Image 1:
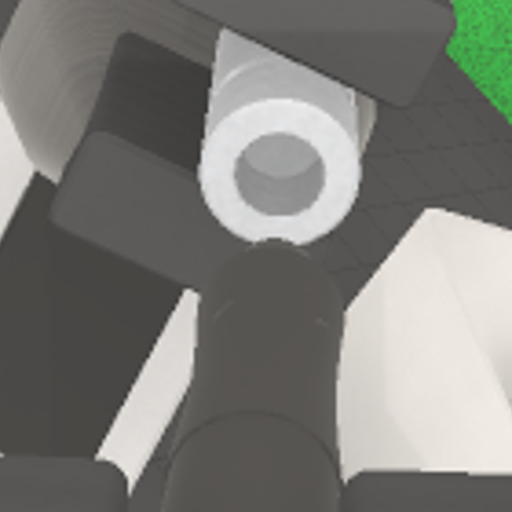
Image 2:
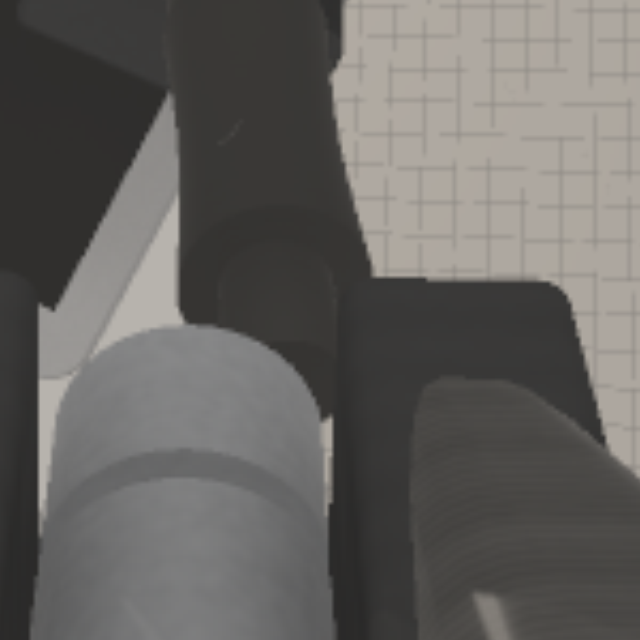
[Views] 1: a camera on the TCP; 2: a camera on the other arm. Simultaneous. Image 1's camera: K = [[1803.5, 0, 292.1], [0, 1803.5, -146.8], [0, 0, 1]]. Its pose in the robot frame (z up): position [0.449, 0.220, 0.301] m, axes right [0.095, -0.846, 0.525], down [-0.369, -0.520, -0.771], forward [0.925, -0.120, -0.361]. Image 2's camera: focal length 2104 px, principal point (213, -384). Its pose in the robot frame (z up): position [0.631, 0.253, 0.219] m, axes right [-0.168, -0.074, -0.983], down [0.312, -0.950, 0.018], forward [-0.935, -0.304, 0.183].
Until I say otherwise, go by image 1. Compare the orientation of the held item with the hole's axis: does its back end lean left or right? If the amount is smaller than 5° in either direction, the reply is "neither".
neither
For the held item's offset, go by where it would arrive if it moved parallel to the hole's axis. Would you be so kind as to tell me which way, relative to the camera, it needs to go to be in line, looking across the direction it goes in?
Toward the camera
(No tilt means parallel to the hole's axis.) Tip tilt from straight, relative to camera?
4° away from the camera.
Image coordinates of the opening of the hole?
(279, 176)
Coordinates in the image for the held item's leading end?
(275, 275)
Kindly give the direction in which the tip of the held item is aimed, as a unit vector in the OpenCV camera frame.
[0.03, -0.16, 0.99]
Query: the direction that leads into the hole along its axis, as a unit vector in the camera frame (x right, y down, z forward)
[0.01, -0.24, 0.97]
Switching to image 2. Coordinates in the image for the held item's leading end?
(287, 387)
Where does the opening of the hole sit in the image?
(188, 432)
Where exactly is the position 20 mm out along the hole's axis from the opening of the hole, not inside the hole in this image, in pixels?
(195, 170)
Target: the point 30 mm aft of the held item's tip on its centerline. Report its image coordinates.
(244, 29)
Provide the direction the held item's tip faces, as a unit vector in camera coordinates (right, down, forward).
[0.05, 0.36, -0.93]
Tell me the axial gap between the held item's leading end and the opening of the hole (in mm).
5.6 mm
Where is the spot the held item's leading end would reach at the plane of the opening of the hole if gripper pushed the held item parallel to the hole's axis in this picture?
(290, 473)
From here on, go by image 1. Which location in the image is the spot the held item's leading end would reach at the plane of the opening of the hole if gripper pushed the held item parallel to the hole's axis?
(276, 238)
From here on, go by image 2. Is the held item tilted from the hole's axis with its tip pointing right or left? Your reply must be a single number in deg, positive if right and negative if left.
3
